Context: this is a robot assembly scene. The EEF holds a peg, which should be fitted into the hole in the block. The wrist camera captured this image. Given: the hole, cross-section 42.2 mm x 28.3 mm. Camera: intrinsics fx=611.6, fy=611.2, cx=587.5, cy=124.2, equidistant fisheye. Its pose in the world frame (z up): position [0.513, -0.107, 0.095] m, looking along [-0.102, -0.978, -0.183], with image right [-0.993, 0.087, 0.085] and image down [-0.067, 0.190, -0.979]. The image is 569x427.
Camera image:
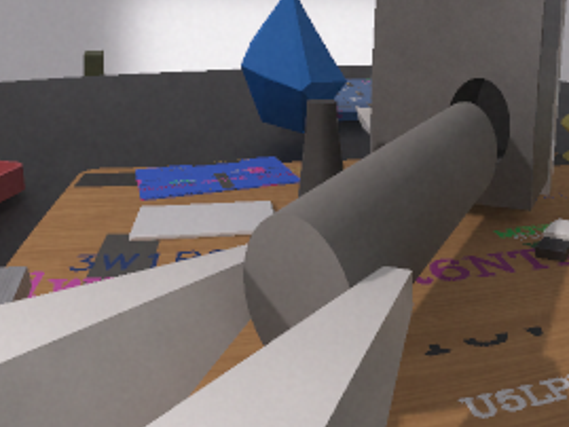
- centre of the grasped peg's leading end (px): (464, 151)
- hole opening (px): (477, 127)
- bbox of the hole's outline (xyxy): [446, 78, 510, 174]
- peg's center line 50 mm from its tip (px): (426, 186)
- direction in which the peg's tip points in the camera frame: [0.07, -0.19, 0.98]
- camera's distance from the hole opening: 26.1 cm
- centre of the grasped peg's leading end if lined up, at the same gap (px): (470, 132)
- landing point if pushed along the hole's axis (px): (472, 145)
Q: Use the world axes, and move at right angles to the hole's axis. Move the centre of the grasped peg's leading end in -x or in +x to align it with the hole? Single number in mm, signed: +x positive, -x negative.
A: -2
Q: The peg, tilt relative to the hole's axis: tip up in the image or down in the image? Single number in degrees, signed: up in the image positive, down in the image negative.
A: 1
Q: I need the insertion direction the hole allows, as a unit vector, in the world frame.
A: [-0.17, -0.99, 0.00]
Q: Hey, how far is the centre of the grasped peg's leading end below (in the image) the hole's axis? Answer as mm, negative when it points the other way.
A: 8
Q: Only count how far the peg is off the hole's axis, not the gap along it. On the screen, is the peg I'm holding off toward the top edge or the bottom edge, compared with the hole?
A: bottom
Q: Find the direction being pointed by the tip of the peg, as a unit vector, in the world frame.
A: [-0.16, -0.99, 0.02]
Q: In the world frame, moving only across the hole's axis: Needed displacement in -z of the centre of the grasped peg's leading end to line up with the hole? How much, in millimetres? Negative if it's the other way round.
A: -8
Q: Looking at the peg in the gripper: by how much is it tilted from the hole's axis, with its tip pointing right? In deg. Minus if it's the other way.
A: -1
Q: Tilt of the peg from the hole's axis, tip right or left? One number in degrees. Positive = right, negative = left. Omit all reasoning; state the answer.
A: -1
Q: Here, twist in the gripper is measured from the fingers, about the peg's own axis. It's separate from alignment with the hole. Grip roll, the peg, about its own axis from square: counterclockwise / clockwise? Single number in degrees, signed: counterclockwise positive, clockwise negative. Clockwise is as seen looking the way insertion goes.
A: 2
